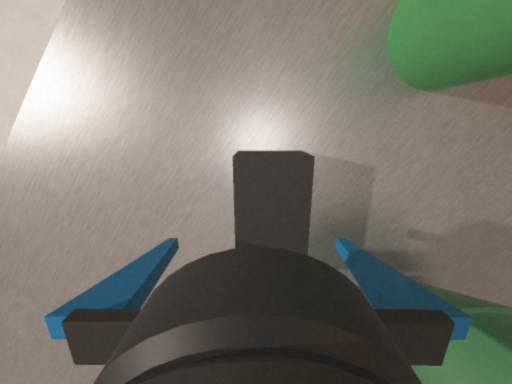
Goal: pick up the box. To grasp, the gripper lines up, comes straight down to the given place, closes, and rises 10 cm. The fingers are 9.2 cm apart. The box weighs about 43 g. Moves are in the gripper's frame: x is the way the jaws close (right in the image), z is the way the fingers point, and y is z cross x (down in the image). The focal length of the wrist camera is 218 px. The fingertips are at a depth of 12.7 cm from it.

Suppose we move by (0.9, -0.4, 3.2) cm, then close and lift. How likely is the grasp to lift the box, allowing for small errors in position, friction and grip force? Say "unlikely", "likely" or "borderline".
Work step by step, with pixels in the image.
Open fingertips: (206, 215) and (334, 215)
Their height above the table: 2.2 cm
Way in: clear.
The fingers overlap it by 1.8 cm from their tips.
Width at the pads: 4.7 cm
Once gripped, the pads press on it head-on.
Weight: about 43 g
Center of mass: (270, 213), 0.2 cm horizontally from the middle of where it's gripped
The pads can hold that.
Answer: likely

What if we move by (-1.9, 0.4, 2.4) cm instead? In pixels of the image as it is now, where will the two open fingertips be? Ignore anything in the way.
(163, 231) and (296, 231)

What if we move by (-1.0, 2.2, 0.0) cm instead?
(166, 275) and (316, 275)
